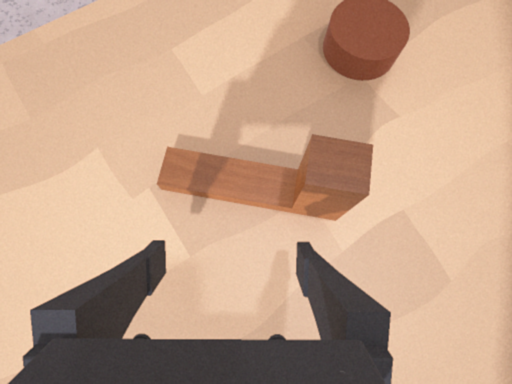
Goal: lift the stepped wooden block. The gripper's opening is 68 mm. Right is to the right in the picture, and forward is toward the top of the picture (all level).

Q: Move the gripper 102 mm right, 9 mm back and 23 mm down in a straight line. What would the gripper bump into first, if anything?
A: Nothing
